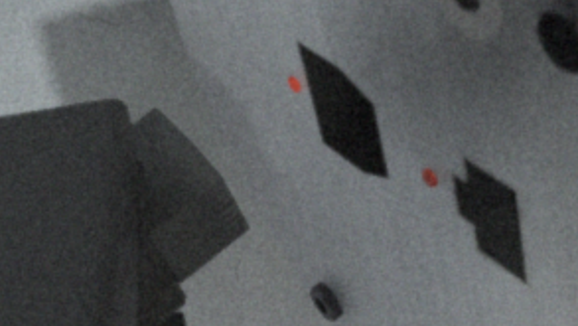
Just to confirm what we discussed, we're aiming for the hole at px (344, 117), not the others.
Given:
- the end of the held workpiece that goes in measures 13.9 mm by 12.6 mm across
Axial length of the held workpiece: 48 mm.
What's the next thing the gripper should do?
Tilt the held workpiece's back end 7° toward the top of the picture and 7° toward the viewer, pivoting on its tip. Turn it 6° anticlockwise, as seen from its back end. Move the held workpiece 0.0027 m toward the bottom of the picture and 0.0096 m toward the viewer. Then push it straight in.
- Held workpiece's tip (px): x=206, y=173
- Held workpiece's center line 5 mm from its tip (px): x=172, y=200
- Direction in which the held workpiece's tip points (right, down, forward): [0.78, -0.62, 0.05]
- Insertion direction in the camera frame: [0.84, -0.52, 0.18]
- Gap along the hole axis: 0.0136 m
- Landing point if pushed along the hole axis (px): x=304, y=112
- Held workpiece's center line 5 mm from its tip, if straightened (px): x=169, y=195
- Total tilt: 10°
